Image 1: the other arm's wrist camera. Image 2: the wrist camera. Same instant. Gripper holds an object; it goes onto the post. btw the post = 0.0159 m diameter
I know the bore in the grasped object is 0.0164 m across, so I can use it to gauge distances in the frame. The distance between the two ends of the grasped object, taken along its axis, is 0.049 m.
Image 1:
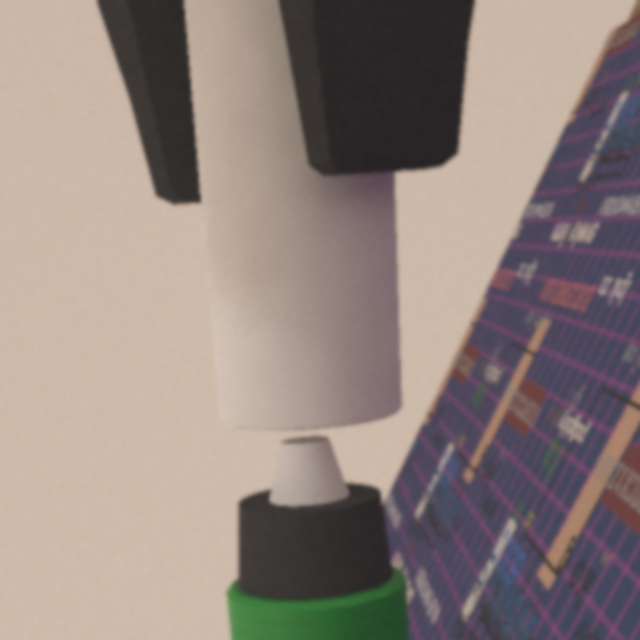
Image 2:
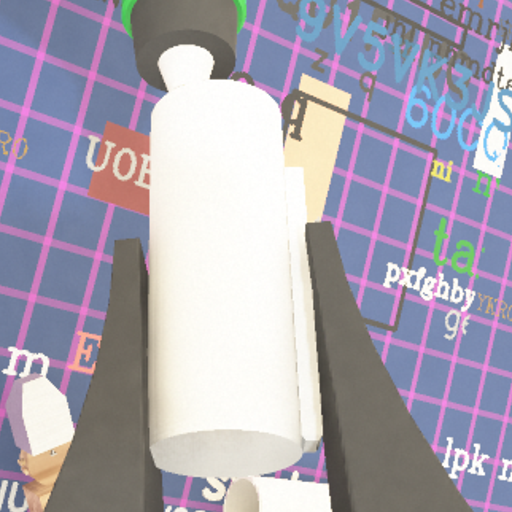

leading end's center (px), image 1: (310, 414)
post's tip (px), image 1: (304, 439)
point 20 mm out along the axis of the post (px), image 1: (288, 223)
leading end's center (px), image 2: (215, 119)
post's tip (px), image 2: (187, 94)
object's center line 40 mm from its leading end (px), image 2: (222, 381)
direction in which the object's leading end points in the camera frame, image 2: [0.00, -0.86, 0.50]
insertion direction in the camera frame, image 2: [-0.03, -0.86, 0.50]
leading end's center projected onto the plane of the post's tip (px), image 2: (215, 109)
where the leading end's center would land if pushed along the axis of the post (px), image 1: (312, 431)

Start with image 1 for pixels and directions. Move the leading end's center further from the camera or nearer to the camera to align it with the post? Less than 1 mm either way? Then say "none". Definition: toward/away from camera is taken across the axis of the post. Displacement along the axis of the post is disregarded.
nearer

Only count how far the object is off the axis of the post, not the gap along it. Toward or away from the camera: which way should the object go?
Toward the camera

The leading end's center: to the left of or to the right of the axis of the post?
right

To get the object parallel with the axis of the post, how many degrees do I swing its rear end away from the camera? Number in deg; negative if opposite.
+1

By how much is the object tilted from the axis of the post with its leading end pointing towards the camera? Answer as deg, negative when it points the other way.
-1

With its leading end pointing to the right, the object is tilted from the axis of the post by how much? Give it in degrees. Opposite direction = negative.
-1

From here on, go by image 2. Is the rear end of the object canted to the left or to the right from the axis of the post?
left

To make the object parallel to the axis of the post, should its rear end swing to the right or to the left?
right
